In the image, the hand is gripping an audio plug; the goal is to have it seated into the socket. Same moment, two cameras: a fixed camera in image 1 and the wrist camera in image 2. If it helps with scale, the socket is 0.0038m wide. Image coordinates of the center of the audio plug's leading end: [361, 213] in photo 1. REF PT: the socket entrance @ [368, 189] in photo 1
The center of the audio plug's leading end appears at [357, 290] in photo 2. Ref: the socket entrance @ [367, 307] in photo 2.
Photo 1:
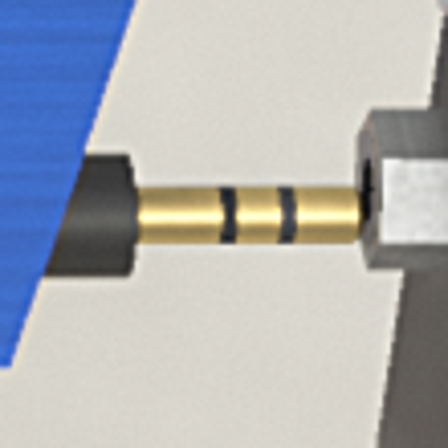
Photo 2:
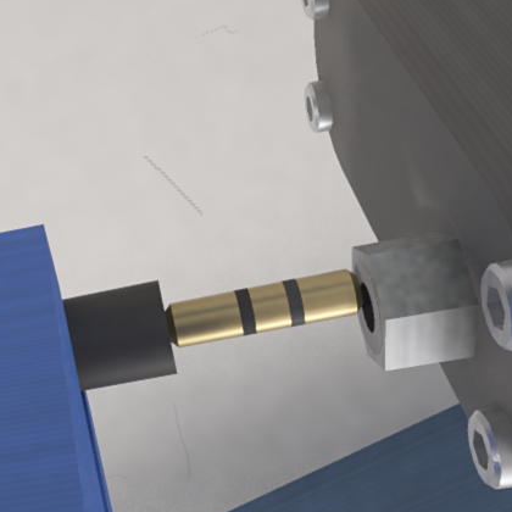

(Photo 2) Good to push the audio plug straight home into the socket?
Not yet. Move the audio plug 1.4 mm toward the bottom of the picture and 1.4 mm to the near side. Then push it straight in.
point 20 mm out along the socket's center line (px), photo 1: [31, 185]
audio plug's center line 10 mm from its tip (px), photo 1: [194, 214]
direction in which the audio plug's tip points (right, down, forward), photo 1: [1.00, 0.00, 0.07]
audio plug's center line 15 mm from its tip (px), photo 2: [154, 329]
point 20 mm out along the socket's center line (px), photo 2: [94, 354]
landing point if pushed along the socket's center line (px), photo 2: [360, 289]
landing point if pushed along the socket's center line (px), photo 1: [364, 213]
